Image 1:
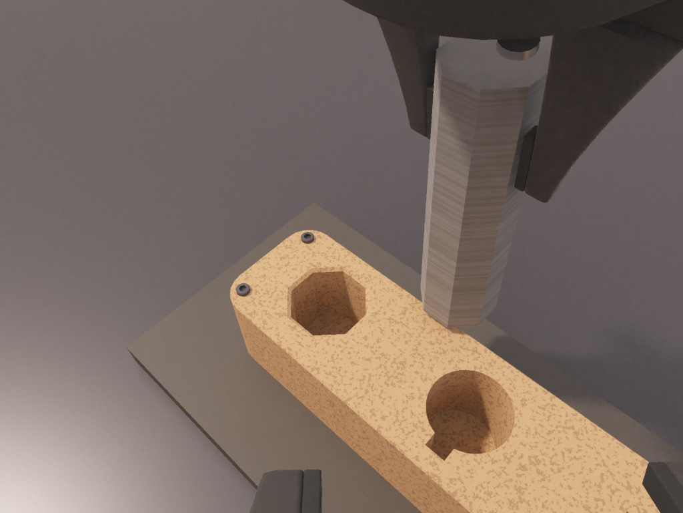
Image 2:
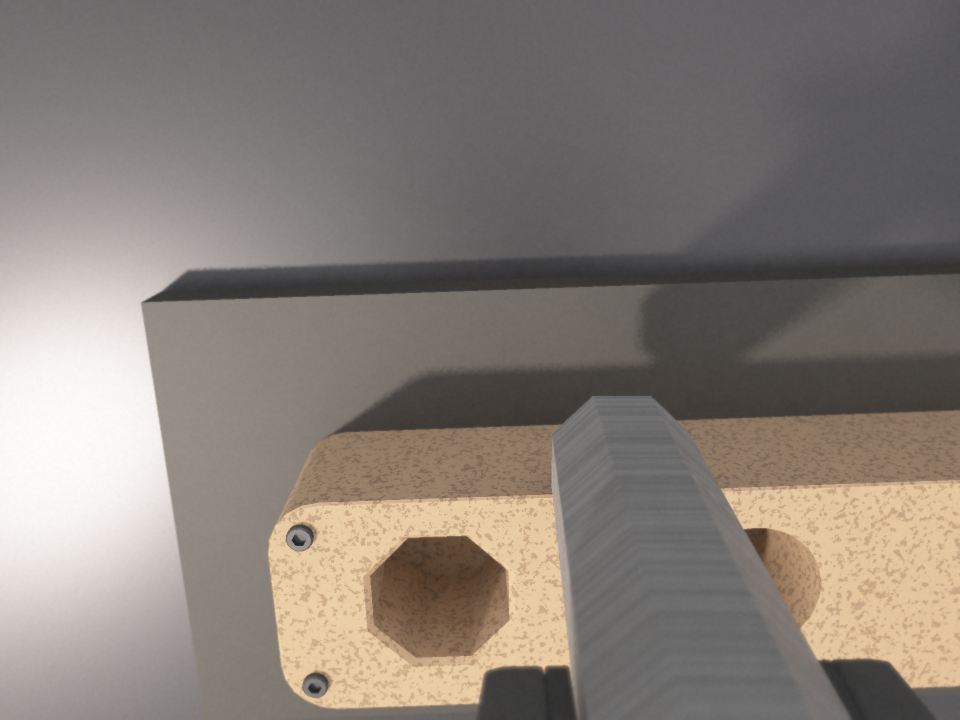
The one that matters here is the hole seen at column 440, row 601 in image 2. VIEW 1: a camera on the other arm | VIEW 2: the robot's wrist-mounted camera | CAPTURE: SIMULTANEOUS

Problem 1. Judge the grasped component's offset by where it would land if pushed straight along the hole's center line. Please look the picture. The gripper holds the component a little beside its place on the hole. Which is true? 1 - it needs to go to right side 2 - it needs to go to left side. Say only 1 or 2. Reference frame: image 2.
2
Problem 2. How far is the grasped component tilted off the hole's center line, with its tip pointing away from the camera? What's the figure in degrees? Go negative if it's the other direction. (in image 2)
0
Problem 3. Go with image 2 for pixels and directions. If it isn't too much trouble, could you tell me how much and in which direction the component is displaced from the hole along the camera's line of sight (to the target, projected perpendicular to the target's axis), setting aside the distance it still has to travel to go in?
21.5 mm toward the camera
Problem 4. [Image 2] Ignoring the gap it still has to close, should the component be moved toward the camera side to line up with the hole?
No
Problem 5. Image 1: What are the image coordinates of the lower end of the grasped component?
(457, 297)
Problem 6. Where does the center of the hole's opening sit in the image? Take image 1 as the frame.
(328, 300)
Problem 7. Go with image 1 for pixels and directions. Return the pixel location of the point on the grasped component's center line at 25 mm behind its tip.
(466, 239)
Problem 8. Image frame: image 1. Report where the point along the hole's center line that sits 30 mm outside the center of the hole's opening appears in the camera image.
(322, 234)
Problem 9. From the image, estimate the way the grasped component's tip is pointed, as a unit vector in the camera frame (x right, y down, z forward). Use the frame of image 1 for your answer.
[0.07, 0.65, 0.76]
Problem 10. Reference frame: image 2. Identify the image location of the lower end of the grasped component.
(619, 460)
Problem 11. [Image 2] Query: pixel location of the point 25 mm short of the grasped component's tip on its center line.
(645, 542)
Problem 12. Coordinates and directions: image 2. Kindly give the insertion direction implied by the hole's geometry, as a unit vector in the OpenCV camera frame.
[-0.01, -0.28, 0.96]
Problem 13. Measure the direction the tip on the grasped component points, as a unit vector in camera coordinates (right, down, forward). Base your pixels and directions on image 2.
[0.04, -0.28, 0.96]
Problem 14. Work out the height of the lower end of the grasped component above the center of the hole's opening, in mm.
2.3
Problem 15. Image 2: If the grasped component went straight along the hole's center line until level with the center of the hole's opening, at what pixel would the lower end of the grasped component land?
(617, 453)
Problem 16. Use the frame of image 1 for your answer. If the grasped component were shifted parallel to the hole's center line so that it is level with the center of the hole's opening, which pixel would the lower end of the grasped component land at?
(456, 301)
